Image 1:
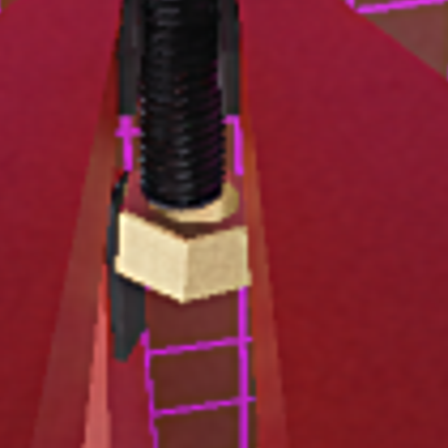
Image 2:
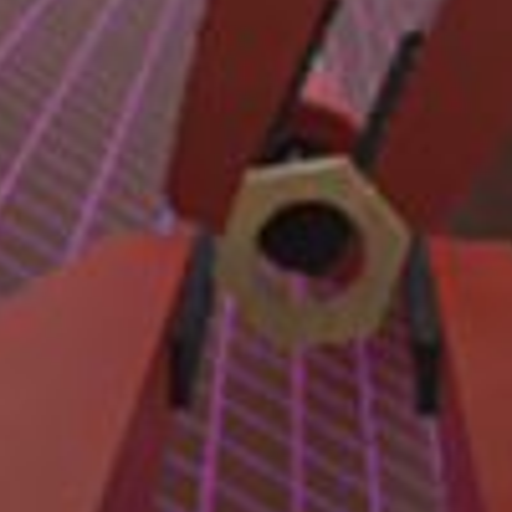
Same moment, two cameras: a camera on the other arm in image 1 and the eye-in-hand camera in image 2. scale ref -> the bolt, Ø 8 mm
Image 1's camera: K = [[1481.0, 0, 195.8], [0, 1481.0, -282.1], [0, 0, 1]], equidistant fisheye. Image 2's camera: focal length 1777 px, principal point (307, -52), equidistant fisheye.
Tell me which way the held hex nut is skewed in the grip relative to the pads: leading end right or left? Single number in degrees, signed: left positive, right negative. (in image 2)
0
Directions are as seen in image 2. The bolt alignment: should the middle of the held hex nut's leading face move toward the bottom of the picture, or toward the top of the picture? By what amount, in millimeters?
Up, 1.4 mm
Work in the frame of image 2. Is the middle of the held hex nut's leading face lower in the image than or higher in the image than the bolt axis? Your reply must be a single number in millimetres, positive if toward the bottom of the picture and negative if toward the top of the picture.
1.4
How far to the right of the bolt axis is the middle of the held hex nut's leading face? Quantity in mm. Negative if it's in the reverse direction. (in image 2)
0.5
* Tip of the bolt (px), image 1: (182, 189)
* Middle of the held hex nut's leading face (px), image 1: (193, 197)
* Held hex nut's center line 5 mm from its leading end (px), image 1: (190, 240)
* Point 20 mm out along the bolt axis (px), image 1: (183, 351)
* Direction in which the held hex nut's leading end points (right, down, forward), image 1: [0.06, -0.97, -0.25]
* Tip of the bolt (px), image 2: (303, 225)
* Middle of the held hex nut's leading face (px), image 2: (310, 246)
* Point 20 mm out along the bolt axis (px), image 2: (312, 273)
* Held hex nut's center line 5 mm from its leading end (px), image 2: (310, 254)
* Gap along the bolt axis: 1.6 mm
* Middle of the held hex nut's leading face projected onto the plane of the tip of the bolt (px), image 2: (310, 243)
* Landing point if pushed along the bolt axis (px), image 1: (193, 183)
